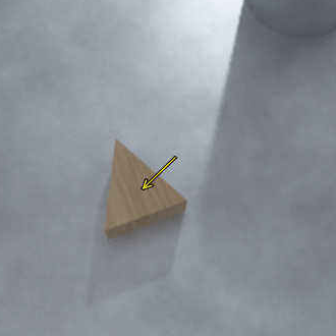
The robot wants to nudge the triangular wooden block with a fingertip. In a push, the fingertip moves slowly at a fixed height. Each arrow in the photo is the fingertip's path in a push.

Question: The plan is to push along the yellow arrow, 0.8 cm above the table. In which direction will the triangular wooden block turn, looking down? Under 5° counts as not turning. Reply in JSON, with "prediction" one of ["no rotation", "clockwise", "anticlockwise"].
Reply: {"prediction": "no rotation"}
